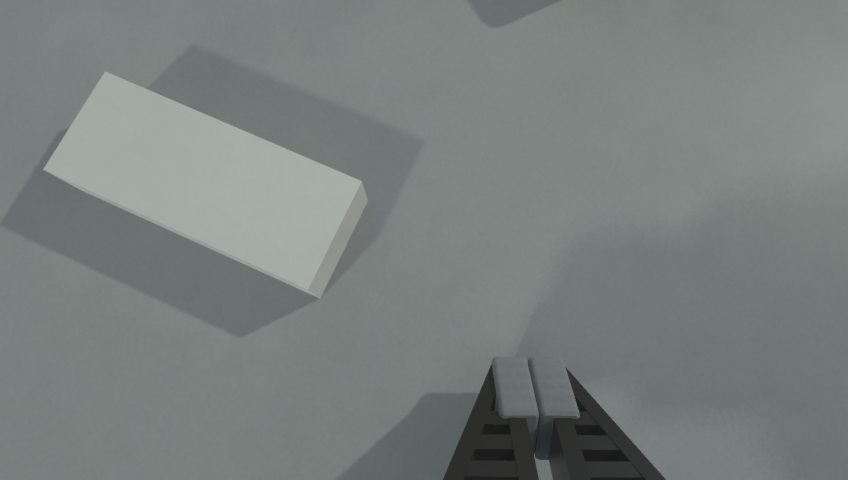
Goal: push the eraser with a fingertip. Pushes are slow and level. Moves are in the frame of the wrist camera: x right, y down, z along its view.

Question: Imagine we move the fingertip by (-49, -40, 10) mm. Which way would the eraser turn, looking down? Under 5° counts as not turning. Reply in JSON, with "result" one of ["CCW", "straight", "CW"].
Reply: {"result": "CCW"}

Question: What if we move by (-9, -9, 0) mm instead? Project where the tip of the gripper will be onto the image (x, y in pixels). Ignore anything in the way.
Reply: (478, 329)

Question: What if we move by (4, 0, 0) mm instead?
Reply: (544, 377)
